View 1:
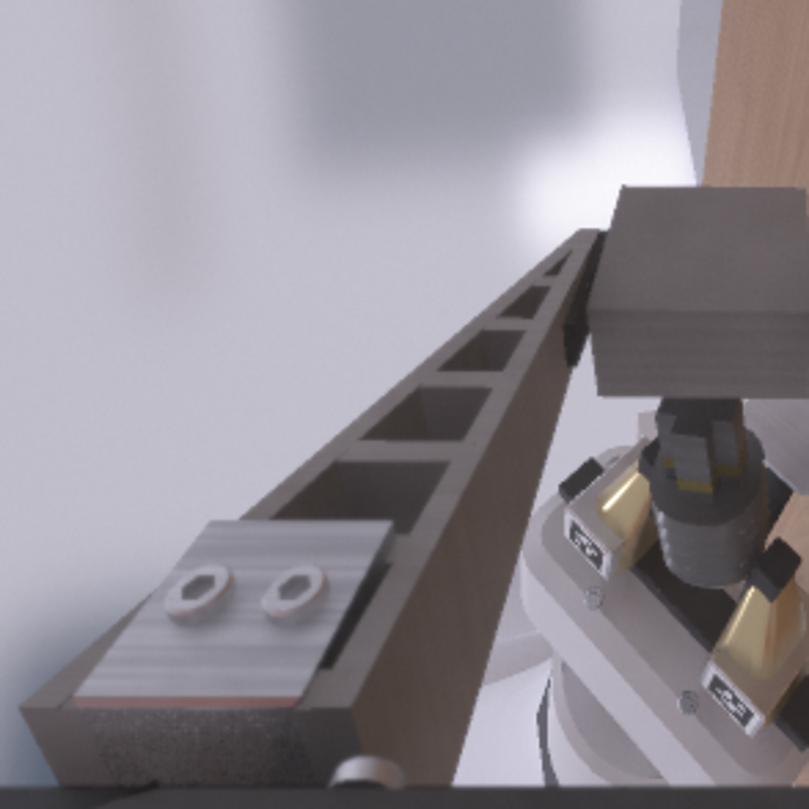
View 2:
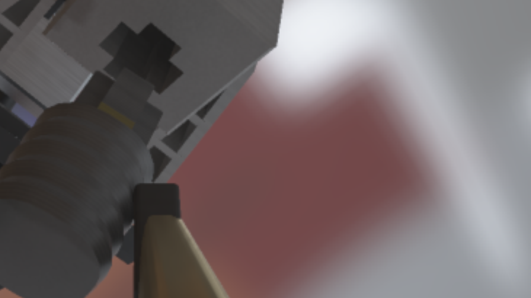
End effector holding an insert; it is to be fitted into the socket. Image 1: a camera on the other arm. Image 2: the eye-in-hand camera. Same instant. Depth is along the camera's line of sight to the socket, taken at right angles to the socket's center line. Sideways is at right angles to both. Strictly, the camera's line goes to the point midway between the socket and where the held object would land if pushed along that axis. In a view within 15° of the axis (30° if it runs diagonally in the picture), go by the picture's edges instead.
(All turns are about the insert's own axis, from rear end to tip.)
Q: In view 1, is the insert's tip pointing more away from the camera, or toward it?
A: toward

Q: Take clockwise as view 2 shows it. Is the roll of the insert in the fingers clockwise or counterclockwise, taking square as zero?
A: clockwise
